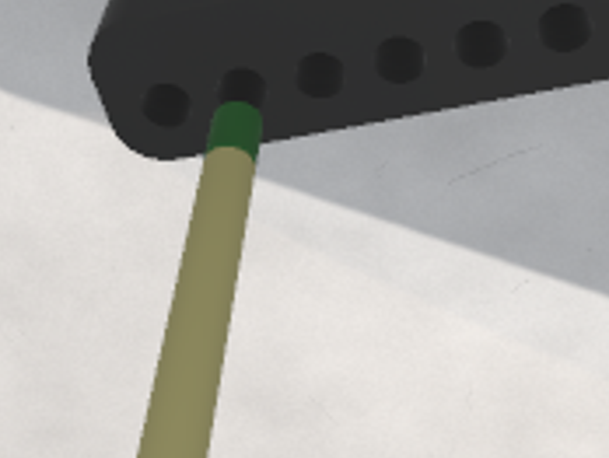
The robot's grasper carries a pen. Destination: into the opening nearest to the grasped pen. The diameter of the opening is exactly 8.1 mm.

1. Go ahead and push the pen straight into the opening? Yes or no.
Yes. It's lined up and straight, so guide it straight in.
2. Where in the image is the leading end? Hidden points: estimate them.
(238, 119)
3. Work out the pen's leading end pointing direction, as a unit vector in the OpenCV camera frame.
[0.07, -0.54, 0.84]
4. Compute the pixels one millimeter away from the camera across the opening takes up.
5.5
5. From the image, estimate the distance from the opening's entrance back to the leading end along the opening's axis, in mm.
7.9
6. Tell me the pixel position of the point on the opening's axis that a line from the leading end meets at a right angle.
(236, 119)
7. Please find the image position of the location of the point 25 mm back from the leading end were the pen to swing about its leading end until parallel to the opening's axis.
(218, 222)
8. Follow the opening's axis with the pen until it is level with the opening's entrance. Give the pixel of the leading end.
(244, 90)
